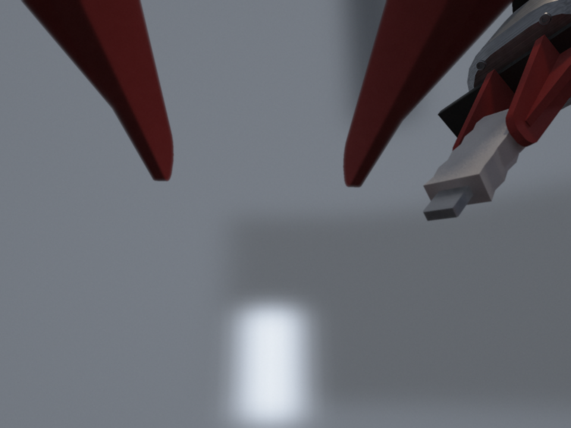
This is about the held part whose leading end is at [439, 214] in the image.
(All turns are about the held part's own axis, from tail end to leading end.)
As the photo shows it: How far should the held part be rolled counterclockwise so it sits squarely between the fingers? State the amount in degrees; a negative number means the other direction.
14
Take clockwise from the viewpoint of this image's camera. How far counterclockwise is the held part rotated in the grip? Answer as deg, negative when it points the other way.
-14
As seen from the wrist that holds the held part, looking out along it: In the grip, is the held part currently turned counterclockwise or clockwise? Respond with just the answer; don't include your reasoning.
counterclockwise
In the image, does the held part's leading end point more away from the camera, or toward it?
toward
